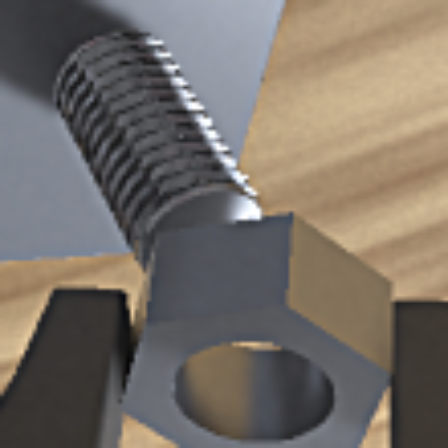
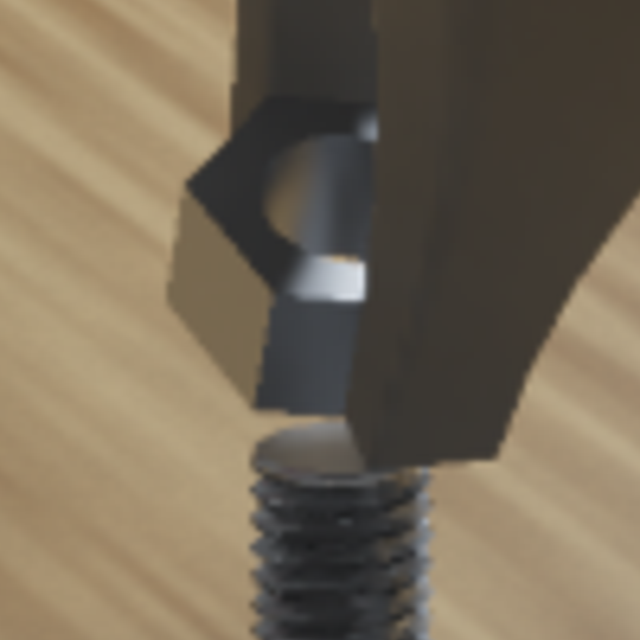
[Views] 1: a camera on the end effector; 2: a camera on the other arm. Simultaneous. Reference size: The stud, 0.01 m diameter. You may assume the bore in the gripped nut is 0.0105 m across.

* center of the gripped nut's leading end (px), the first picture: (260, 299)
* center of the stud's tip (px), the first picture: (202, 240)
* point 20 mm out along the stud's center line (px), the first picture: (324, 443)
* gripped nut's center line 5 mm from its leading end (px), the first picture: (256, 354)
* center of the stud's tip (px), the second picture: (340, 446)
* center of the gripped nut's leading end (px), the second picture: (336, 320)
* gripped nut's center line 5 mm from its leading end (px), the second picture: (349, 250)
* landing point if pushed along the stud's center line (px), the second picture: (337, 438)
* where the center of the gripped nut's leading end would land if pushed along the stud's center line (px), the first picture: (223, 237)

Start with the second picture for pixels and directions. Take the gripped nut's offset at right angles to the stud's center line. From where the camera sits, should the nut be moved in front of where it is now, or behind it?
in front

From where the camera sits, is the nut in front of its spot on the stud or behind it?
behind

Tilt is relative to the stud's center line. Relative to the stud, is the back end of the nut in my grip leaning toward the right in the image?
Yes

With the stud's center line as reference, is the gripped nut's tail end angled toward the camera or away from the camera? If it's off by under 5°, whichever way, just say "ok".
toward

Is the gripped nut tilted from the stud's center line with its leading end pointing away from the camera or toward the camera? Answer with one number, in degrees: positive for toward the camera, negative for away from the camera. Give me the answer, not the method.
-26

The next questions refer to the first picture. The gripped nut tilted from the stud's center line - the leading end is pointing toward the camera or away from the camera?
away

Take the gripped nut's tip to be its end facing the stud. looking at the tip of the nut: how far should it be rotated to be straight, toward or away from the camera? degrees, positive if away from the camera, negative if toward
-8°
